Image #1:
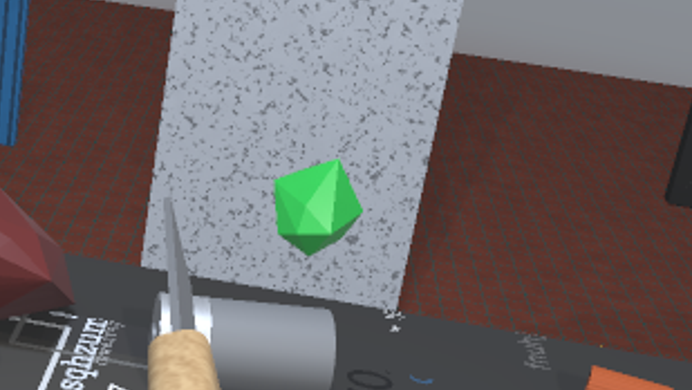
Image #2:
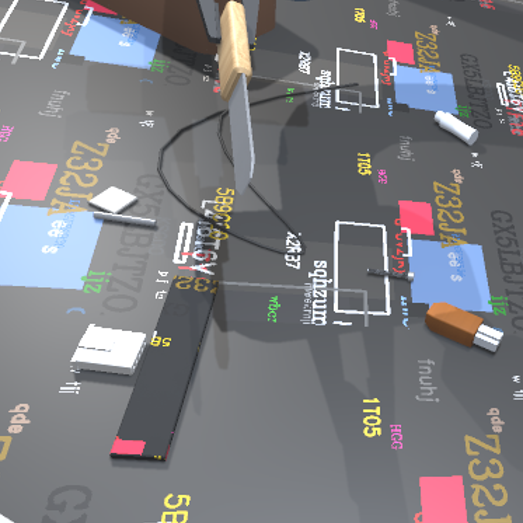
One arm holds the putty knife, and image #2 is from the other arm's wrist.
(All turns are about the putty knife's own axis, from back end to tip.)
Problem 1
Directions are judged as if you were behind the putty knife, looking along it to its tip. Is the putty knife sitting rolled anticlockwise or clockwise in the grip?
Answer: Anticlockwise
